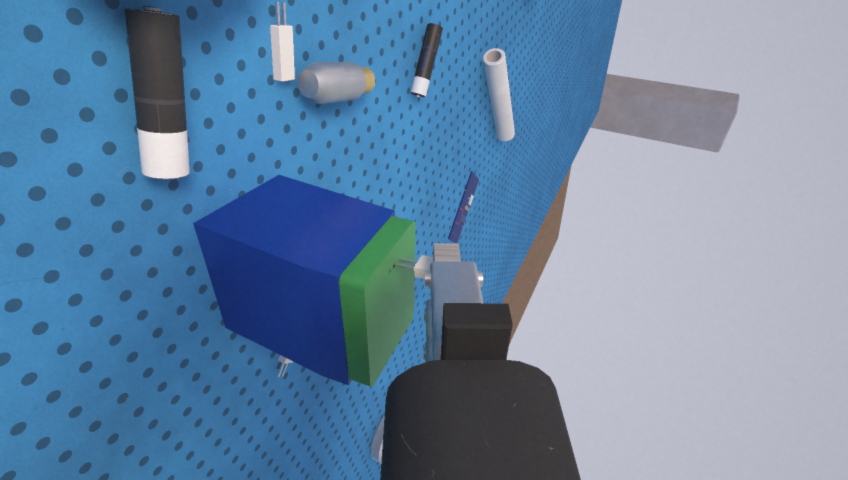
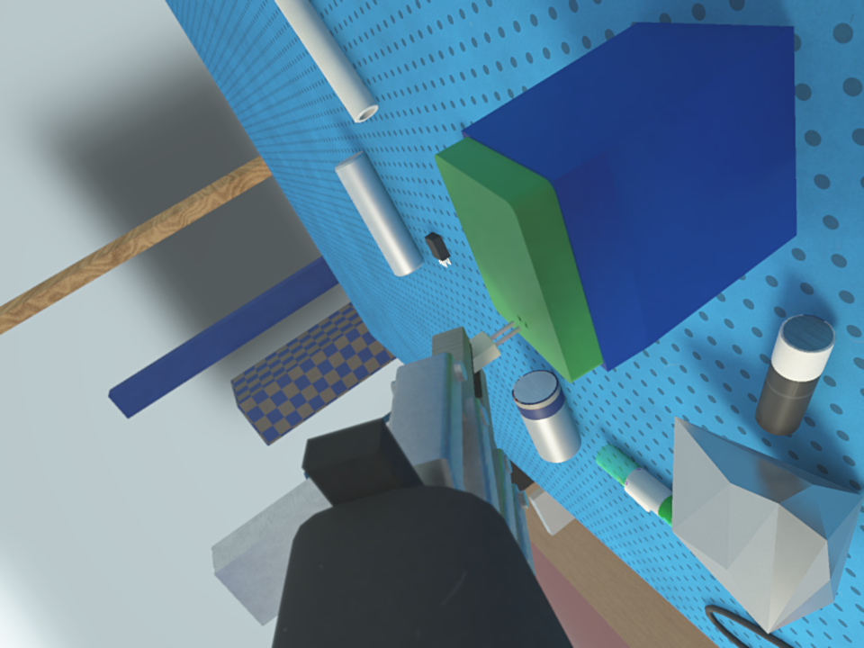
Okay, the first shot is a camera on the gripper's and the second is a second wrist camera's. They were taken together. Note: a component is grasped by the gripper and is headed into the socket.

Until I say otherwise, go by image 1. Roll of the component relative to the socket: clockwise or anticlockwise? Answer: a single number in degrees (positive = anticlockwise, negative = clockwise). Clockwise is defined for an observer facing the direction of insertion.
2

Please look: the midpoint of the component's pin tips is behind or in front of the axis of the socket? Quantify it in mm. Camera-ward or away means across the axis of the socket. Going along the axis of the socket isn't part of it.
0.5 mm behind

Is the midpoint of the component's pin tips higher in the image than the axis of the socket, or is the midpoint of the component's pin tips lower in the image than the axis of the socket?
Higher

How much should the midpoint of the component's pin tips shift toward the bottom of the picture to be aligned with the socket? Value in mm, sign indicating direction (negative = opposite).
3.0

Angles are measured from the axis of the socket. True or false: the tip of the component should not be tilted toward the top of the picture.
False

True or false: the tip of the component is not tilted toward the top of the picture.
True
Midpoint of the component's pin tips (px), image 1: (397, 262)
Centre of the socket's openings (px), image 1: (392, 268)
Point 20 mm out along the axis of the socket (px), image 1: (440, 282)
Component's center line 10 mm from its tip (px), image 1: (421, 266)
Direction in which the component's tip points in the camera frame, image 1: [-0.93, -0.15, 0.34]
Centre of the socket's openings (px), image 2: (522, 321)
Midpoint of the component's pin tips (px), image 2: (517, 325)
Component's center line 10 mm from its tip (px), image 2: (488, 345)
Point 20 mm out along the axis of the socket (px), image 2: (461, 358)
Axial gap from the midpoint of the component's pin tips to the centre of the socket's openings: 1.1 mm
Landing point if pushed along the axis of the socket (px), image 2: (520, 323)
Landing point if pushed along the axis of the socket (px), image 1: (394, 261)

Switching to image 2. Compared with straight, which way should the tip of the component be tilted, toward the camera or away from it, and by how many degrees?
Away from the camera, 3°

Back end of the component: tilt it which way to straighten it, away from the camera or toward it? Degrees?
Toward the camera, 3°

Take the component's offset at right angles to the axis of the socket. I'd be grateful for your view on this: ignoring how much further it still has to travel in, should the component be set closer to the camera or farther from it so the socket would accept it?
closer

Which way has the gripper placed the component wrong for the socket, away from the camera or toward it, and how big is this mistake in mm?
Away from the camera, 3.0 mm.
